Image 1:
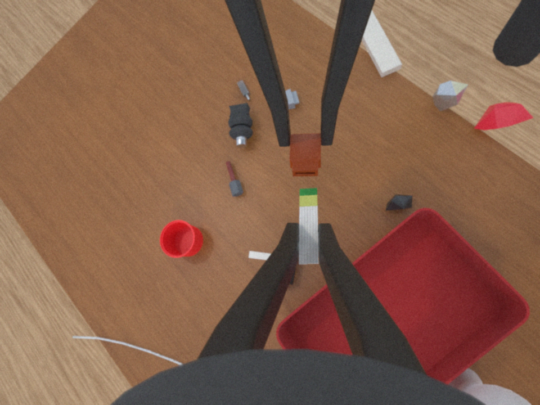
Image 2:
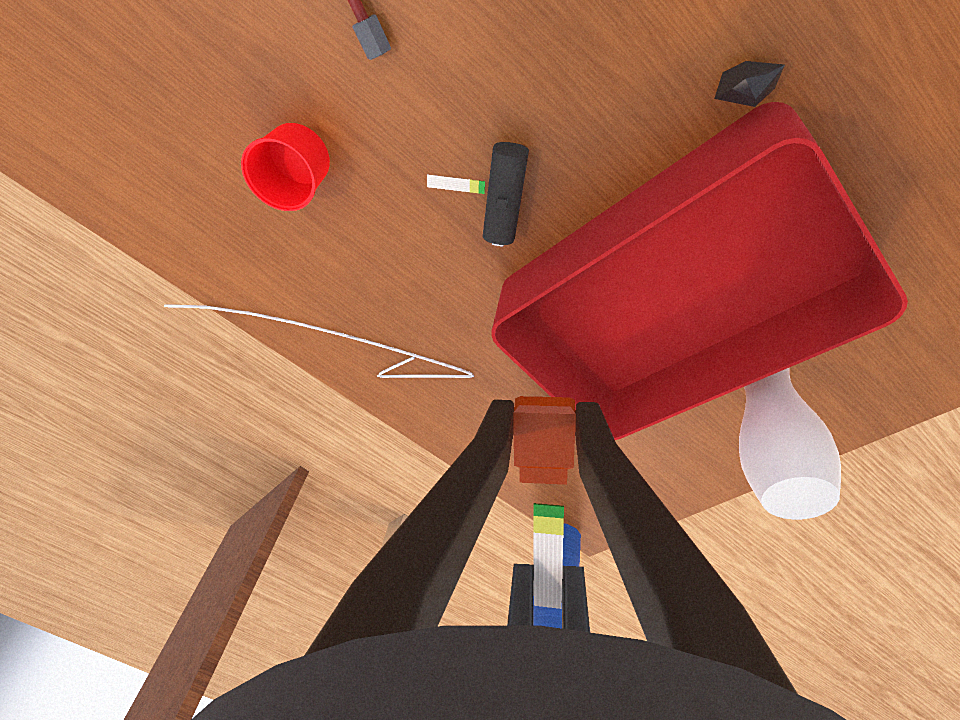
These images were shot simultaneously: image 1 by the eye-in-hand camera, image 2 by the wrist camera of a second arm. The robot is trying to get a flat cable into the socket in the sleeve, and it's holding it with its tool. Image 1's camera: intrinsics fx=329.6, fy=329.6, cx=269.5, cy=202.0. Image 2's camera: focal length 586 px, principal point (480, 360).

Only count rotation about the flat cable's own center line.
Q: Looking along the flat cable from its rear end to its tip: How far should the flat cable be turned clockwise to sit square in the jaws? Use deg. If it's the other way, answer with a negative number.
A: 6
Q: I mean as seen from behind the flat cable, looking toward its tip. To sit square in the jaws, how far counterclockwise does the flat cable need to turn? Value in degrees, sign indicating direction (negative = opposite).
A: -6
